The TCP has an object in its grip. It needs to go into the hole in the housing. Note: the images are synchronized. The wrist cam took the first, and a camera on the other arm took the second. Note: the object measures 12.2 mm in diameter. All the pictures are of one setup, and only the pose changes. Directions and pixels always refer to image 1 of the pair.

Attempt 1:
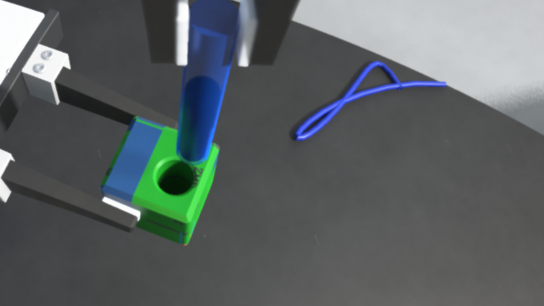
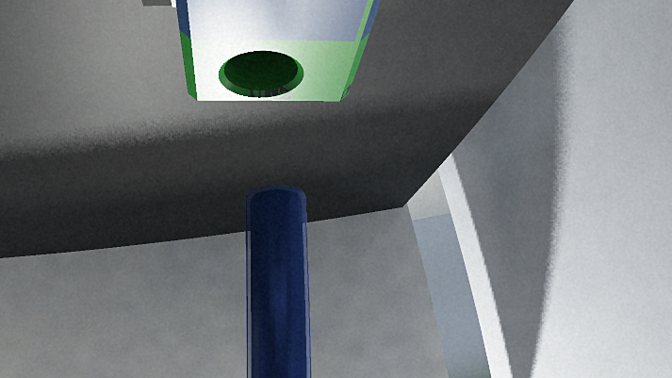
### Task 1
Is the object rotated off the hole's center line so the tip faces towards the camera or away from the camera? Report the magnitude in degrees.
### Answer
Away, 1°

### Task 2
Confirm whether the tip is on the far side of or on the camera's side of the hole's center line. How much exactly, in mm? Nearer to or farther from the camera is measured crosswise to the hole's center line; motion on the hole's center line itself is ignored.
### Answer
Far side, 0.7 mm

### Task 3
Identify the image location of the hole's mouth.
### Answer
x=175, y=176

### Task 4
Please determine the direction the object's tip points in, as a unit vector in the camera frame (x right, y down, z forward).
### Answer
[-0.01, 0.35, 0.94]

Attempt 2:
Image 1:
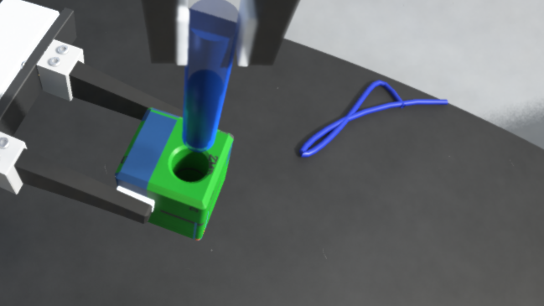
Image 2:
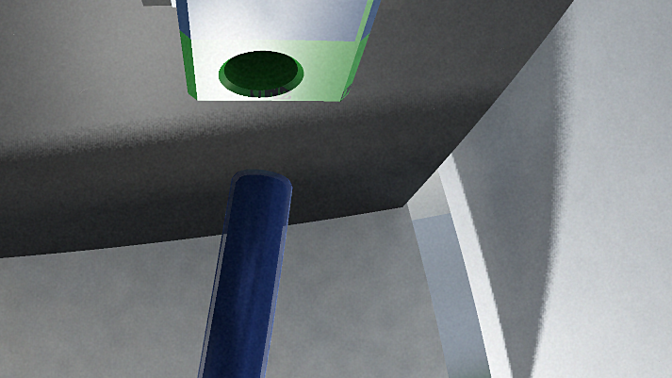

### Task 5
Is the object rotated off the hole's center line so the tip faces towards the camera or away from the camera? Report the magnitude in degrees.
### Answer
Away, 10°

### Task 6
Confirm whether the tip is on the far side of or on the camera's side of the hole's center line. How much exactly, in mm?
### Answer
Camera's side, 0.8 mm

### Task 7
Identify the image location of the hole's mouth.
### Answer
x=190, y=163

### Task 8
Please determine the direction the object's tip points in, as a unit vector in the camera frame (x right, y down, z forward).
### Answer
[0.02, 0.27, 0.96]

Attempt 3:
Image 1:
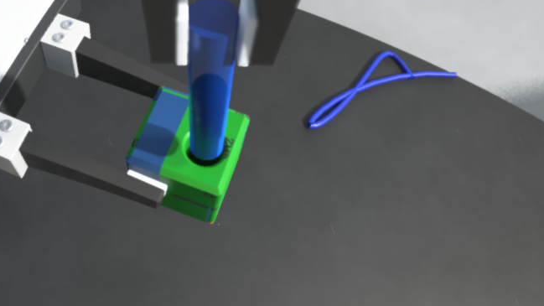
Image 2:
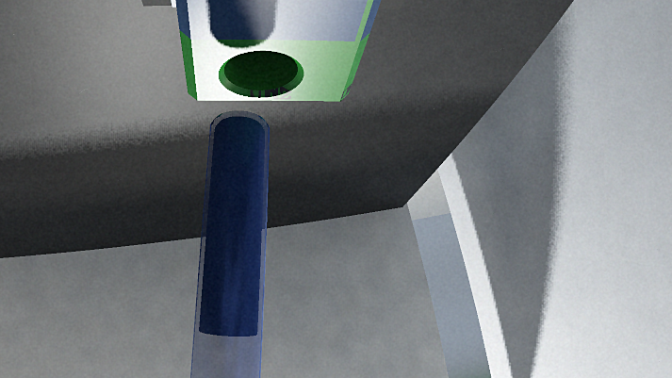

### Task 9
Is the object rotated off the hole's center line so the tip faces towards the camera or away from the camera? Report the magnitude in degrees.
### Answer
Away, 3°

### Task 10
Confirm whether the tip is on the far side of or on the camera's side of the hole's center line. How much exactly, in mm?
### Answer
Camera's side, 4.7 mm

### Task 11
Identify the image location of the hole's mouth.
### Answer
x=205, y=146

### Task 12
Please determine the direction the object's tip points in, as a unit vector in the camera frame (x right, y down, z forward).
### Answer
[0.06, 0.32, 0.95]

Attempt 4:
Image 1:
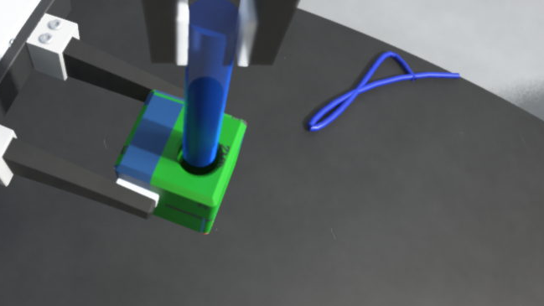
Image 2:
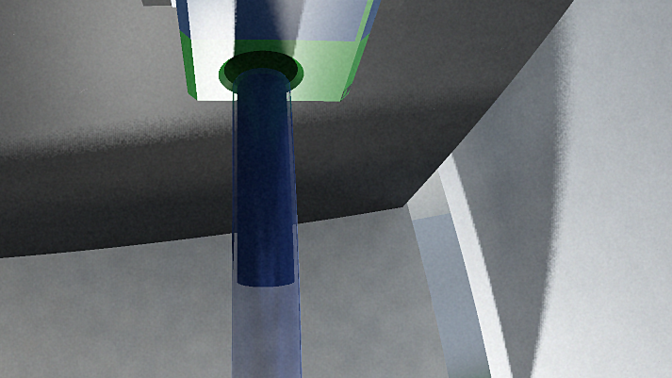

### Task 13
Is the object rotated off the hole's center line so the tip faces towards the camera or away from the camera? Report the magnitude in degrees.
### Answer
0°

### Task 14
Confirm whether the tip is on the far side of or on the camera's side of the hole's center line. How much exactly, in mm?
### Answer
0.0 mm

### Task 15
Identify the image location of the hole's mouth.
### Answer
x=198, y=154

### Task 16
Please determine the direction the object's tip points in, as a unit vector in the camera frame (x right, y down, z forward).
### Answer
[0.02, 0.36, 0.93]

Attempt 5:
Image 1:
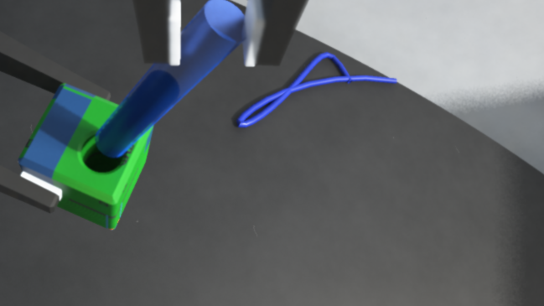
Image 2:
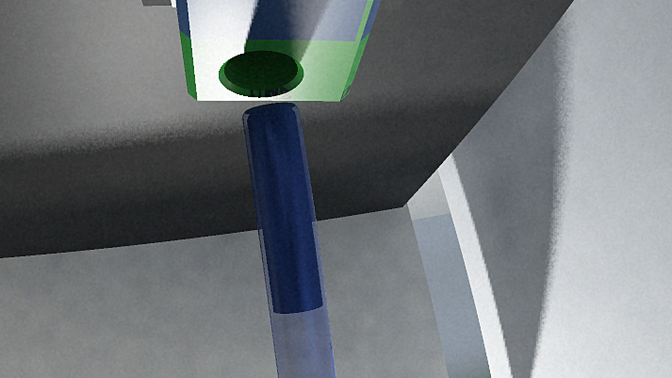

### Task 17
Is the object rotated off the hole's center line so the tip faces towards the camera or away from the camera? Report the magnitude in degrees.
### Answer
0°

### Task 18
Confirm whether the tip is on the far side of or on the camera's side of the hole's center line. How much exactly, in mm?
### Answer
Far side, 0.7 mm

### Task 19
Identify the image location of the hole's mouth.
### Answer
x=102, y=151

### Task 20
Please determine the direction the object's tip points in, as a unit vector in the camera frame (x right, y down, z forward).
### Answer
[-0.44, 0.31, 0.84]
